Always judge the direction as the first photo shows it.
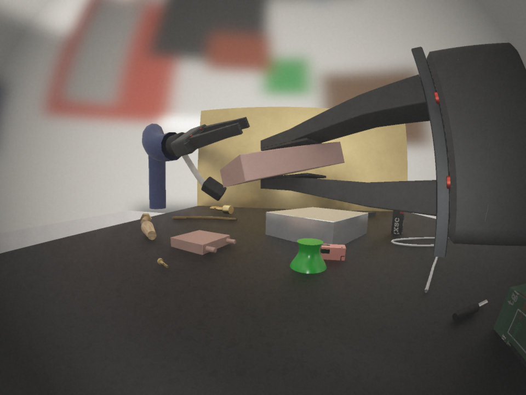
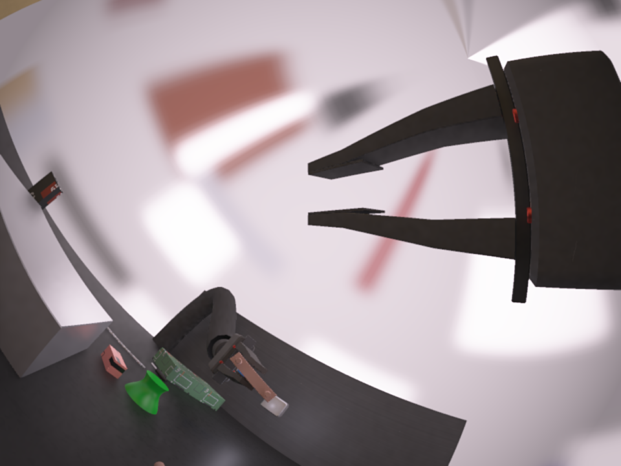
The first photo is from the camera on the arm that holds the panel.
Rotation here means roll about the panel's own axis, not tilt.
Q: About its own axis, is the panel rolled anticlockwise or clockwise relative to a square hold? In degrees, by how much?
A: 13° anticlockwise
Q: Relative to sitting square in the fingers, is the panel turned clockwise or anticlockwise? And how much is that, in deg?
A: 13° anticlockwise
